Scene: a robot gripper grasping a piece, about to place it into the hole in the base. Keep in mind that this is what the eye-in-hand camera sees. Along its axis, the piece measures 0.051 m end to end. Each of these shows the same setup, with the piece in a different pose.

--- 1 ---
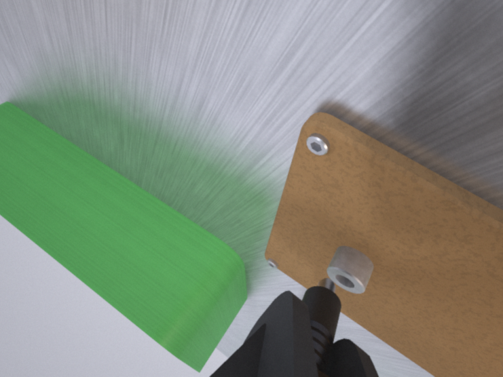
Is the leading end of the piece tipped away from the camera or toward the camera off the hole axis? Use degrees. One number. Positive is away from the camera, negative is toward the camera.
+24.8
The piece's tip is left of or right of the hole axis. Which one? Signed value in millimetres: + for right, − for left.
-4

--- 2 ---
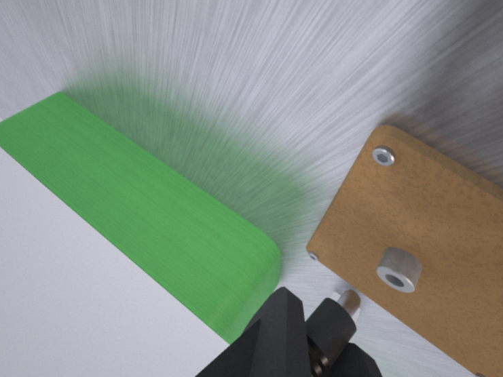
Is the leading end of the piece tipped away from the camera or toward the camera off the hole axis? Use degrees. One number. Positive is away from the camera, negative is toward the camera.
+7.5
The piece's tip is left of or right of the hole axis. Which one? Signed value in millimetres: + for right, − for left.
-8

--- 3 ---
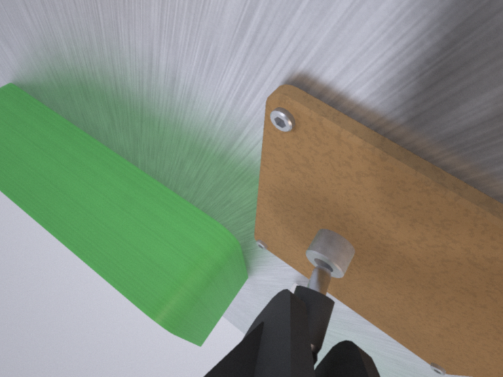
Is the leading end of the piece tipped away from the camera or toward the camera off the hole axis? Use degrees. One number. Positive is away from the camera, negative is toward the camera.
-3.8
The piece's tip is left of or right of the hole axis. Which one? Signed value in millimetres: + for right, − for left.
+1

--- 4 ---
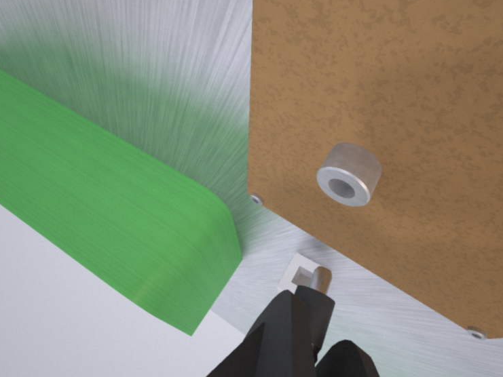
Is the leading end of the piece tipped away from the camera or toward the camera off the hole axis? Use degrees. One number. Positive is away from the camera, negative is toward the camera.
-2.3

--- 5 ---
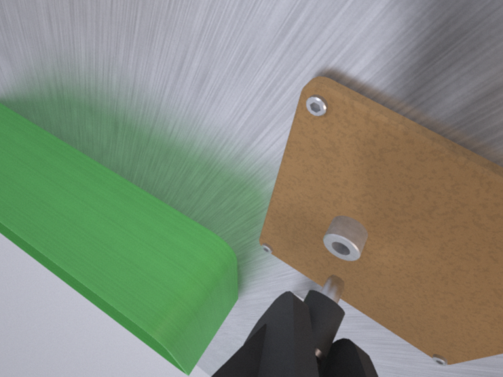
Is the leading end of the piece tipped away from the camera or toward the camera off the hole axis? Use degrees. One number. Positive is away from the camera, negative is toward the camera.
-6.2
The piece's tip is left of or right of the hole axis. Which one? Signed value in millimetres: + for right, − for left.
+3

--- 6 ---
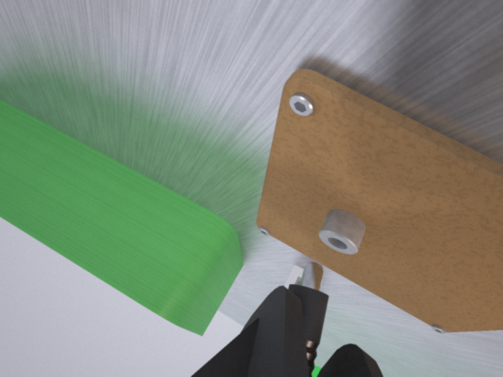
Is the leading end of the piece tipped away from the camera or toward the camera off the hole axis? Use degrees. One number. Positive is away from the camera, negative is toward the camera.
-4.4
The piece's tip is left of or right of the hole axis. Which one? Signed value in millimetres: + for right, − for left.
-4

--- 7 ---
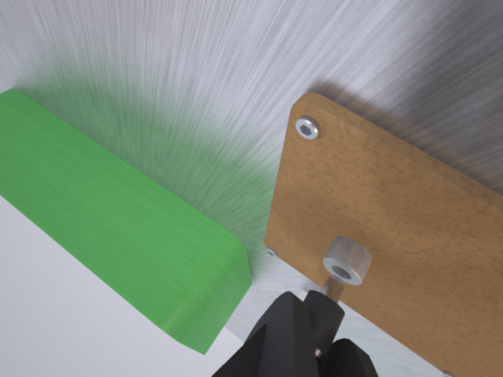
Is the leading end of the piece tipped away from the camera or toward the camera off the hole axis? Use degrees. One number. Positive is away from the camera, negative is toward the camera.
0.0
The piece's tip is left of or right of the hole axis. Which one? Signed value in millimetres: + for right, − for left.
0

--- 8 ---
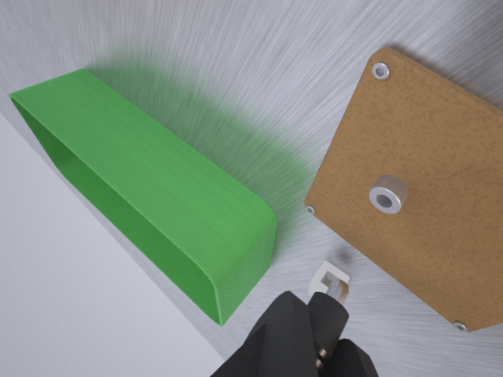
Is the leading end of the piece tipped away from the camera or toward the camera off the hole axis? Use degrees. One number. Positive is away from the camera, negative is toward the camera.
-0.4
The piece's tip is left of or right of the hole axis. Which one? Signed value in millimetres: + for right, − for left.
+2
